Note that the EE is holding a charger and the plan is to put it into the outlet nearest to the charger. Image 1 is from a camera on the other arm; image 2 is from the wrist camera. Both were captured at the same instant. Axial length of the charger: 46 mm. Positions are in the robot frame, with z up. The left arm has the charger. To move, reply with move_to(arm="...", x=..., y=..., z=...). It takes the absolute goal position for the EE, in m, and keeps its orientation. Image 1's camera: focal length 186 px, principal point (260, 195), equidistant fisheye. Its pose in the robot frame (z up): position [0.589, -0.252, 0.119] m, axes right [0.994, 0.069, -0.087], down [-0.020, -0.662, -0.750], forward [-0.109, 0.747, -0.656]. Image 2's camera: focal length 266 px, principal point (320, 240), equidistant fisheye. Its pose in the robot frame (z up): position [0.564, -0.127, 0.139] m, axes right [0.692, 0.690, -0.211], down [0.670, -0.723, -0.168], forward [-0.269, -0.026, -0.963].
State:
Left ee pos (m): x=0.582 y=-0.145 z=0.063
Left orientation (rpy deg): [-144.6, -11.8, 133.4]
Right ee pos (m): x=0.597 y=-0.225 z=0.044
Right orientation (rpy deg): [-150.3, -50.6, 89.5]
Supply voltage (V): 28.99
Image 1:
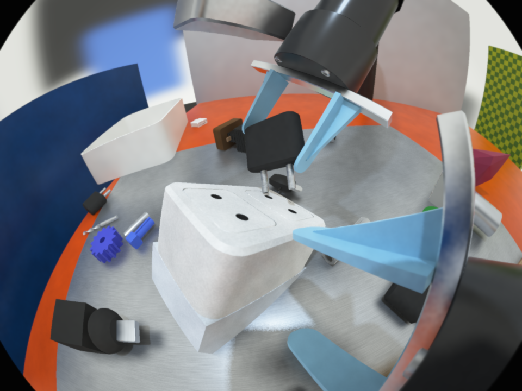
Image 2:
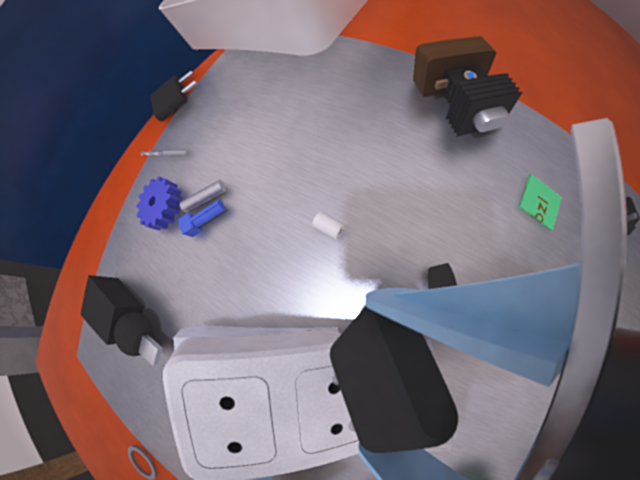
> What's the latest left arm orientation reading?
[-144.6, -11.8, 133.4]
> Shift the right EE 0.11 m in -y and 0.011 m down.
move_to(arm="right", x=0.597, y=-0.335, z=0.033)
